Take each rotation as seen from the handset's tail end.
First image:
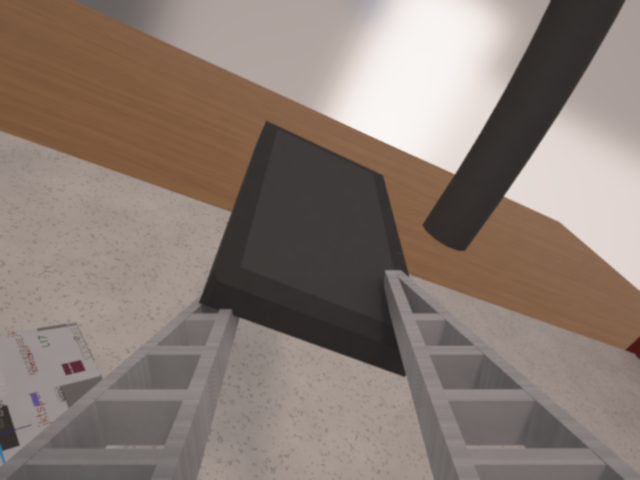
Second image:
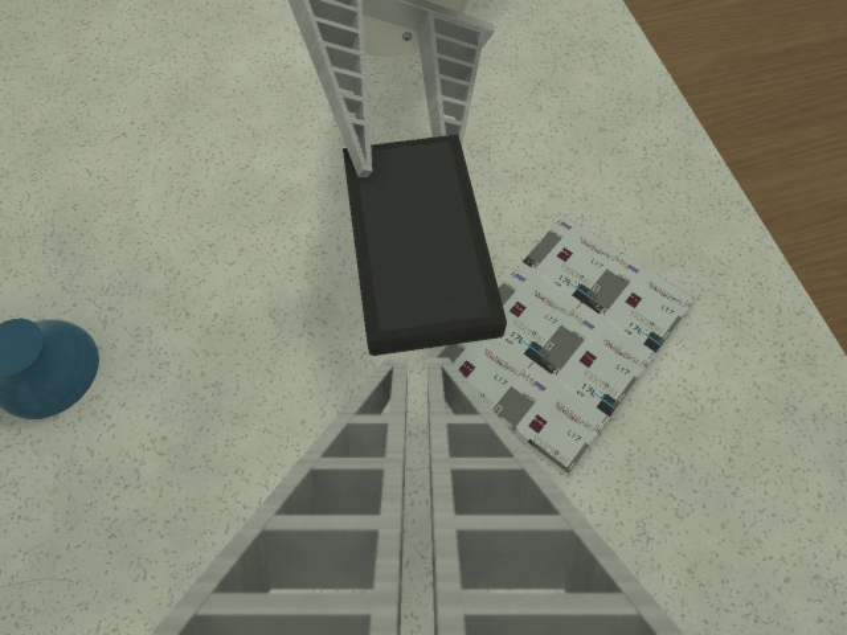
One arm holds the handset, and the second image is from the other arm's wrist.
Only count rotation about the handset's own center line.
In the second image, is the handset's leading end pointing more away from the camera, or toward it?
Toward
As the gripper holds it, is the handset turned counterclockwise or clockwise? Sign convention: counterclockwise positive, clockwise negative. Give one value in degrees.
-26
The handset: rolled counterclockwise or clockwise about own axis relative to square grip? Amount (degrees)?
26° clockwise
